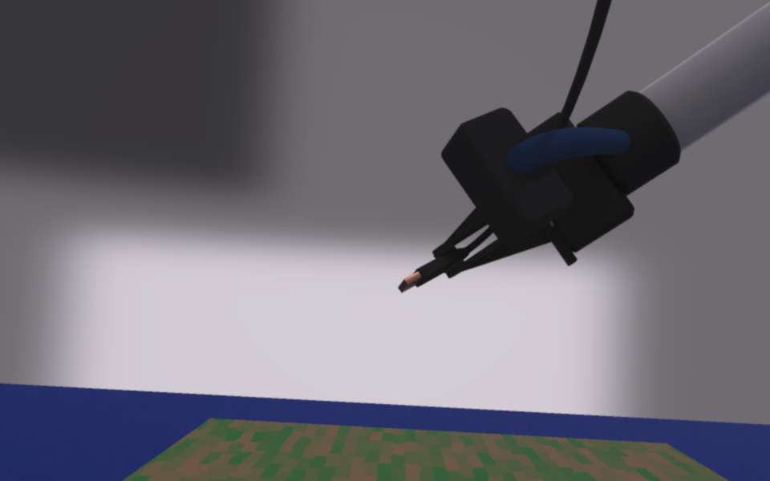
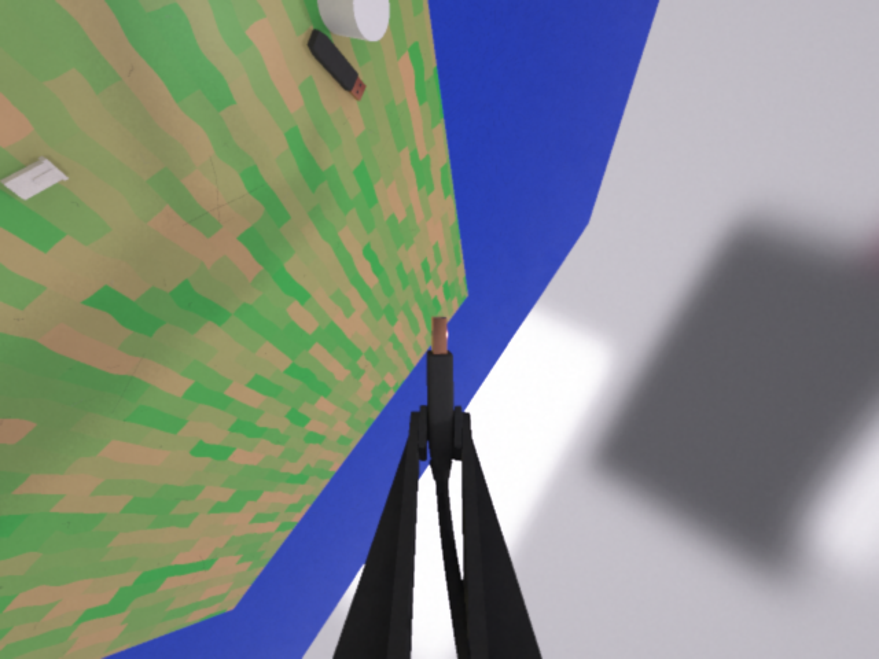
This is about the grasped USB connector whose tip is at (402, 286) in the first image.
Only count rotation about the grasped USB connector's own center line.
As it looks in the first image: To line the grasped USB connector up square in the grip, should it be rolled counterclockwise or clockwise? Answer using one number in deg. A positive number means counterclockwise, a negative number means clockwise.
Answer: -5
